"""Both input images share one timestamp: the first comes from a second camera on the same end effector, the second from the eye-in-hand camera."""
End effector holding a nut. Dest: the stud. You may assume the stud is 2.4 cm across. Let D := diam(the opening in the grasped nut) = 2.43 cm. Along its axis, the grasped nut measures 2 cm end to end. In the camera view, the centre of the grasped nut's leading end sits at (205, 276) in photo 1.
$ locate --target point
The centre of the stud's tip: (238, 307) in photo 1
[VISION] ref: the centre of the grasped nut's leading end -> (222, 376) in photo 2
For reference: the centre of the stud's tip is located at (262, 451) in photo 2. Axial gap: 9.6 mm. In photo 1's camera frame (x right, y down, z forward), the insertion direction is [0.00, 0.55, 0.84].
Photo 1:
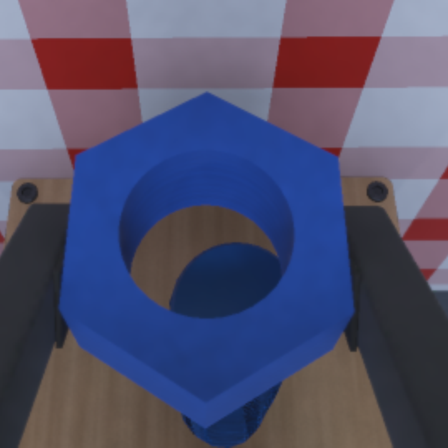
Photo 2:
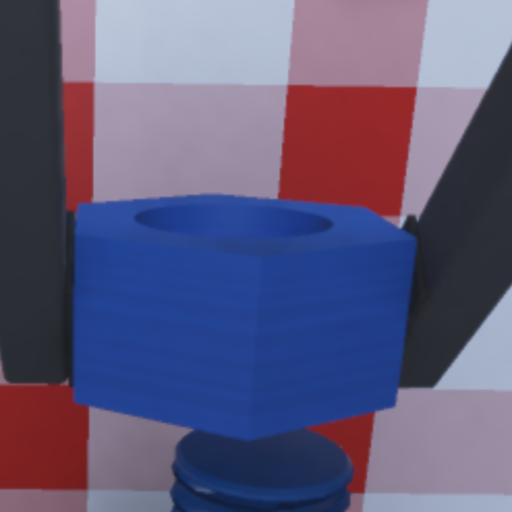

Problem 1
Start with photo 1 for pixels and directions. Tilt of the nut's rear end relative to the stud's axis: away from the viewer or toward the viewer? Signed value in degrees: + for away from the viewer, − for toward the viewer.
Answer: 1.0

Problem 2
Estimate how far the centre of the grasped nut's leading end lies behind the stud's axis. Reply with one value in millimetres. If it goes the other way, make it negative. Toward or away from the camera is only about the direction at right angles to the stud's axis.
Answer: 1.7
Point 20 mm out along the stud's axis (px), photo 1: (244, 270)
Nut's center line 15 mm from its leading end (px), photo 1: (206, 242)
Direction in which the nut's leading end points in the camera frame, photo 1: [0.01, 0.56, 0.83]
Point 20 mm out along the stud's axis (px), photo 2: (275, 304)
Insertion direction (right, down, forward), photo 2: [-0.02, 0.94, 0.35]
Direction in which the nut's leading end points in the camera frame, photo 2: [-0.01, 0.94, 0.33]
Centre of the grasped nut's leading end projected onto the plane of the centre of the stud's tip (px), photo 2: (217, 443)
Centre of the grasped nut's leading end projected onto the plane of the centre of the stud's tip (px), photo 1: (205, 293)
